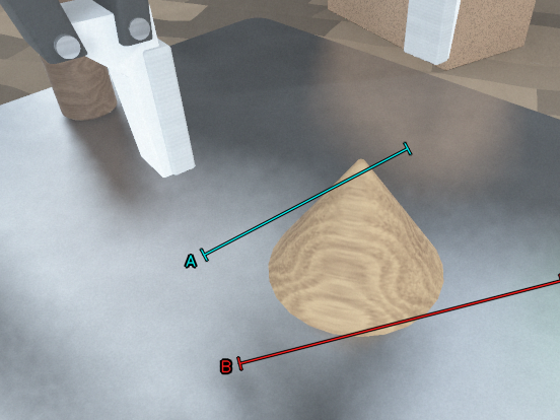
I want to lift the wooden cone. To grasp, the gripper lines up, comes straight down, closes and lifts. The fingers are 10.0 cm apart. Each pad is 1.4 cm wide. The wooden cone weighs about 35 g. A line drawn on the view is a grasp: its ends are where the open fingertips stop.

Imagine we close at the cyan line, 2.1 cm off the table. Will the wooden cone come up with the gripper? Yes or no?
No
